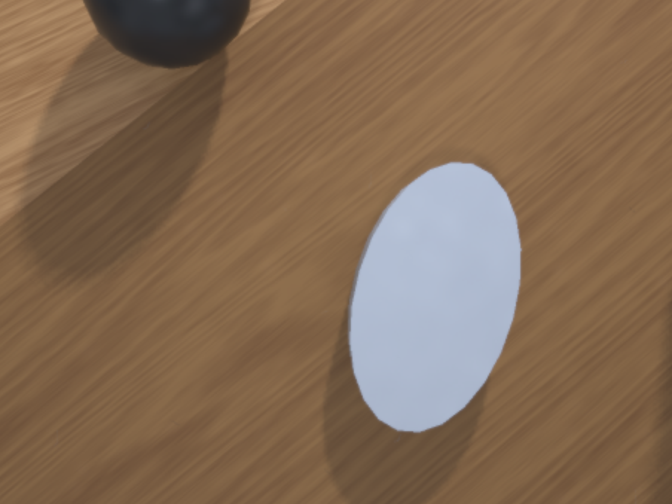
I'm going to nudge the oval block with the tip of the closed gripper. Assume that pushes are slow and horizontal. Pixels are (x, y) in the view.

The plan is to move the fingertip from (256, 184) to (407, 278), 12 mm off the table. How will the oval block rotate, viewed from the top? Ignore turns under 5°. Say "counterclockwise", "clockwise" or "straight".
straight
